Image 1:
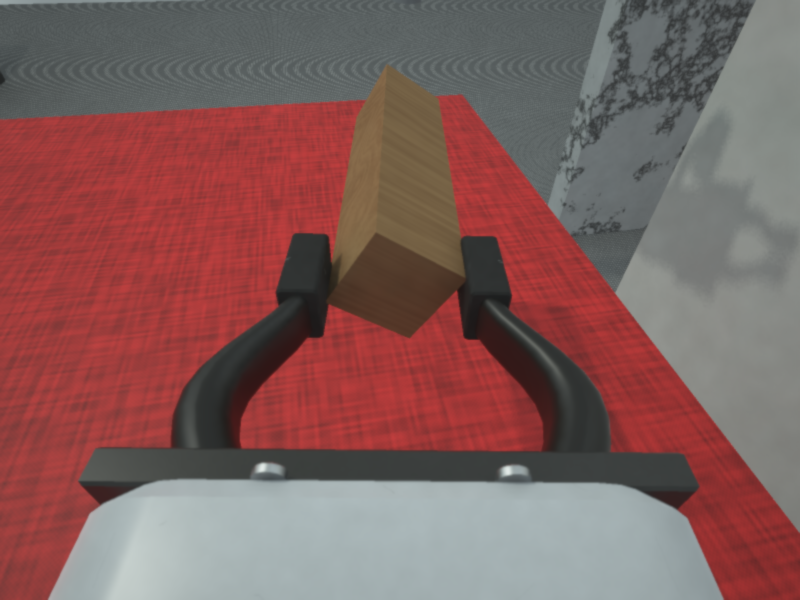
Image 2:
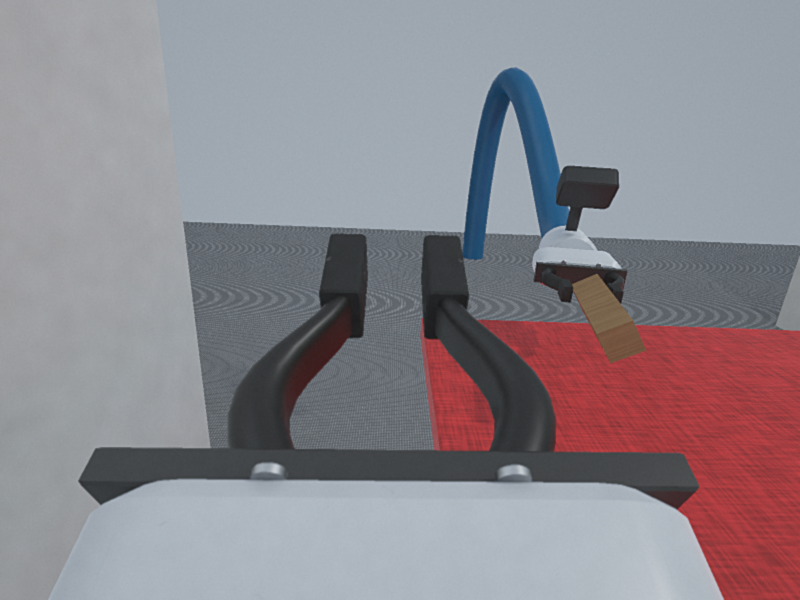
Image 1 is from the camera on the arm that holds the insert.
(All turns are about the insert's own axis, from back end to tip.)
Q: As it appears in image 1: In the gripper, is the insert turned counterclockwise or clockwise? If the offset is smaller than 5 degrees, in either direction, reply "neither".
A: clockwise
